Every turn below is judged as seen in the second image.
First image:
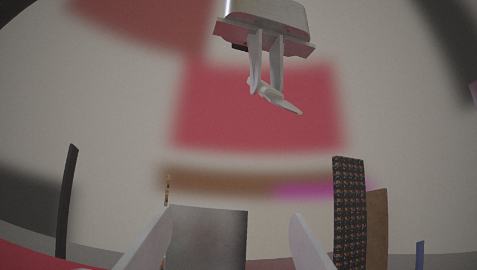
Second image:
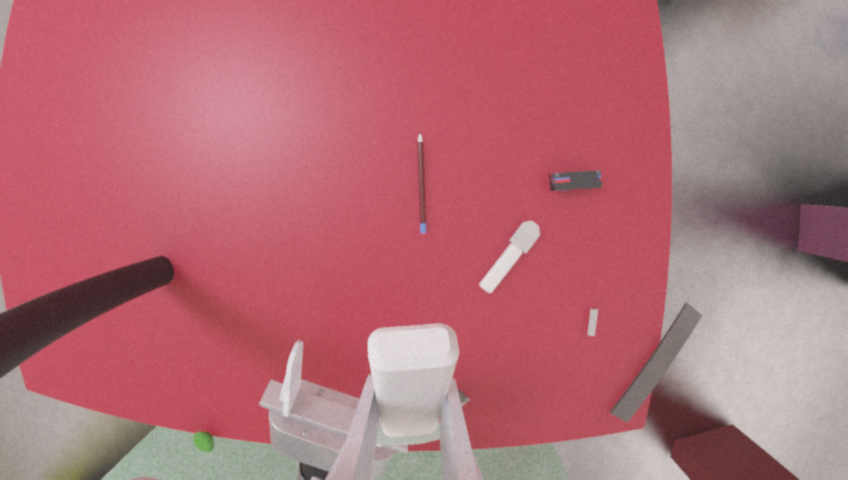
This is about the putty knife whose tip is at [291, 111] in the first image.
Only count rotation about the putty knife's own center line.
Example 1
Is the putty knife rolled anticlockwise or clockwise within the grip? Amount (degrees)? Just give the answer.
8° anticlockwise

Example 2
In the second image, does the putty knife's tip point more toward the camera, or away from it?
Away

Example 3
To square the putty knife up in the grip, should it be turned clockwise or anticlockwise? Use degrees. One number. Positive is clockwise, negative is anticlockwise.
8
